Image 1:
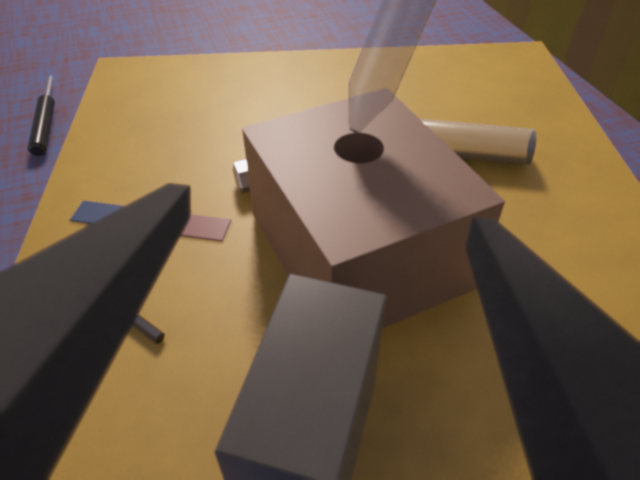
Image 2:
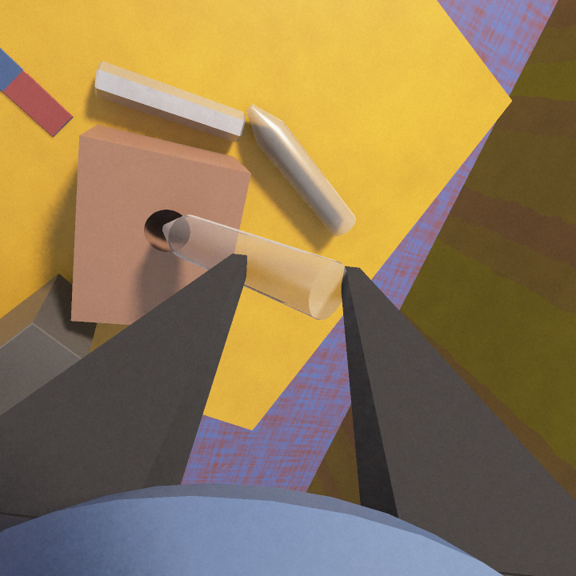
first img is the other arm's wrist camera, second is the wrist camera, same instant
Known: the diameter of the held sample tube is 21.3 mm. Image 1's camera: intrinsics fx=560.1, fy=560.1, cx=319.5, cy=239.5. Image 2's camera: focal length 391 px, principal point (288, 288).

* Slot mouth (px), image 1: (358, 147)
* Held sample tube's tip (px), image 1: (354, 130)
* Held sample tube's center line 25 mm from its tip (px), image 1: (375, 78)
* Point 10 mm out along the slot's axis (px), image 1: (359, 129)
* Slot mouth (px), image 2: (167, 231)
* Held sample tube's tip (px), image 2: (166, 228)
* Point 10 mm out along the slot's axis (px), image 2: (167, 237)
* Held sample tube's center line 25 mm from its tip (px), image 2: (195, 239)
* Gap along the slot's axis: 7.3 mm
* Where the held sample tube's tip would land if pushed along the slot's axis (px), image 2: (166, 224)
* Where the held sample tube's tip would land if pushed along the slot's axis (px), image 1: (353, 143)

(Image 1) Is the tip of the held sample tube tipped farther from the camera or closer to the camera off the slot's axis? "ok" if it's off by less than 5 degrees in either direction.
Closer

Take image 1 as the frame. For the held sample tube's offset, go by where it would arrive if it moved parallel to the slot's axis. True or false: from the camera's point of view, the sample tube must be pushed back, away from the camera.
False

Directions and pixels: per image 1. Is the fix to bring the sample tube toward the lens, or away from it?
Toward the lens, 2.8 mm.

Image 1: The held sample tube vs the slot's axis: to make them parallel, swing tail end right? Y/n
No

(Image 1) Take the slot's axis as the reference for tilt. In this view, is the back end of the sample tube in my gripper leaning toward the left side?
No

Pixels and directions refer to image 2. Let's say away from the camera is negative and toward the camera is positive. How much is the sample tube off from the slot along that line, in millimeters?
+3.8 mm

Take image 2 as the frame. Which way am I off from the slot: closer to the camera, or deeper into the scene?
Closer to the camera.
